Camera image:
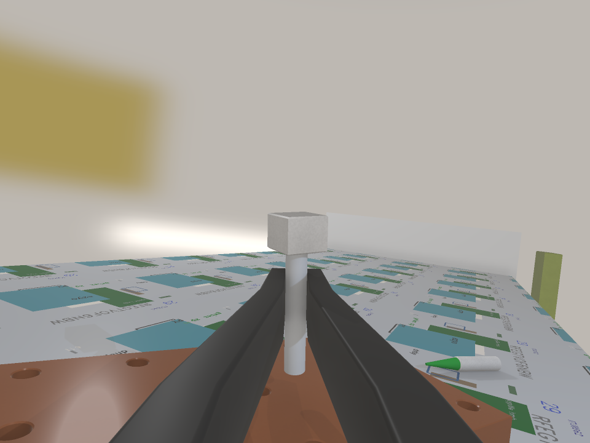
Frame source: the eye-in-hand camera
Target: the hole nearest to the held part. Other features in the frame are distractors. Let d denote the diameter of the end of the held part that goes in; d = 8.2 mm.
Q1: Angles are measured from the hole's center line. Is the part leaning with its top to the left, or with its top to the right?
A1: Top to the left
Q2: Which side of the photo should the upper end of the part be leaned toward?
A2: The right.
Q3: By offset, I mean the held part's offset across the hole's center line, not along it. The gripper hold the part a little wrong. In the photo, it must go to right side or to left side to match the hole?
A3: Left side
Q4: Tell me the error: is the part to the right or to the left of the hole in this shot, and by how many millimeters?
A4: To the right, 12.6 millimeters
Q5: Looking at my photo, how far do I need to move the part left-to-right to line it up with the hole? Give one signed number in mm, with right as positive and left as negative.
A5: -12.6 mm
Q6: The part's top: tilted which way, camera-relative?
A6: Toward the camera.
